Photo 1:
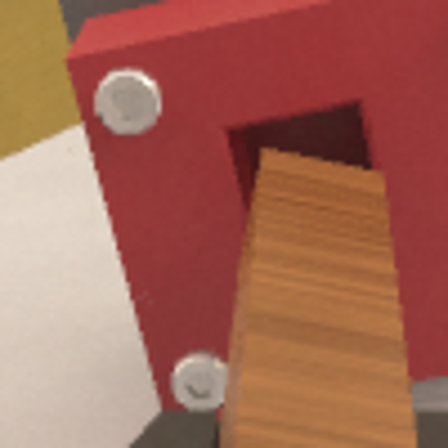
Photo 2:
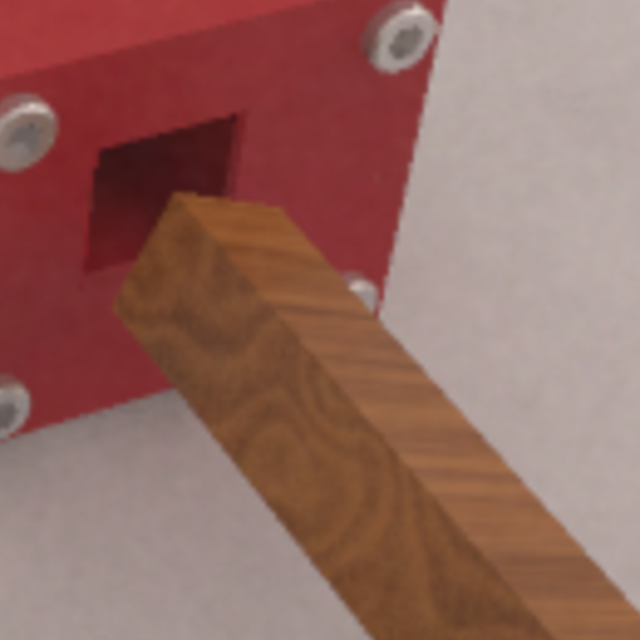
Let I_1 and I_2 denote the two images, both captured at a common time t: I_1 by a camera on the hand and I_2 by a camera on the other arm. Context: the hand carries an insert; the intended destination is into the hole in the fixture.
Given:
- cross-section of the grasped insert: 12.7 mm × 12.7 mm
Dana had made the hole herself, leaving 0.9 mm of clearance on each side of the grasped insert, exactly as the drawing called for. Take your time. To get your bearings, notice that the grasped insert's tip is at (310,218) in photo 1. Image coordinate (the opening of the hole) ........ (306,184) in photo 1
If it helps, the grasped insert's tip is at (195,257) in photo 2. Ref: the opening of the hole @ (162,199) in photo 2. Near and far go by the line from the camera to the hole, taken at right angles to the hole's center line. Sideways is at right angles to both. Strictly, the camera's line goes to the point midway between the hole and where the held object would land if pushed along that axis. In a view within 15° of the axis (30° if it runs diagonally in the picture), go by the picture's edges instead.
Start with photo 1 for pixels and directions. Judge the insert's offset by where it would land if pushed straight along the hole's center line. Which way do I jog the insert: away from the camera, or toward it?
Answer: toward

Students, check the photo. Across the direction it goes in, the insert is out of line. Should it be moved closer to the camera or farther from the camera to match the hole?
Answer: Closer

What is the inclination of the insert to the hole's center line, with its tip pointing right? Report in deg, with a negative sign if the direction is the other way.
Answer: 0

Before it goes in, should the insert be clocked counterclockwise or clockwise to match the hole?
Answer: counterclockwise

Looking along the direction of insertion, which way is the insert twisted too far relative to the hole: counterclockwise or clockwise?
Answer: clockwise

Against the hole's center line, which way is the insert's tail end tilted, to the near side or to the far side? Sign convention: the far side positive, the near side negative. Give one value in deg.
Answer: 0

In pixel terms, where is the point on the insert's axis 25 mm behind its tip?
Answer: (310,301)

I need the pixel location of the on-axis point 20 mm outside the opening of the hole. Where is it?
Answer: (305,243)

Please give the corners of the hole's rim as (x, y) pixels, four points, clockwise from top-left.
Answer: (225,133), (359,104), (385,233), (256,260)

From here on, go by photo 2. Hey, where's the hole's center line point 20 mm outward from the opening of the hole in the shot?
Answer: (275,334)

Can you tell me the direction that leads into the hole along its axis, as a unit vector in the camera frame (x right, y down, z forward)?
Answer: [-0.45, -0.63, 0.64]

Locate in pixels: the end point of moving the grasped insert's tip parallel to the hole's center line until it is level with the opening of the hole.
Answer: (161,215)

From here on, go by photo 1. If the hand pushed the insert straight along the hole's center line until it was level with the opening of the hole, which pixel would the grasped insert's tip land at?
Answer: (310,200)
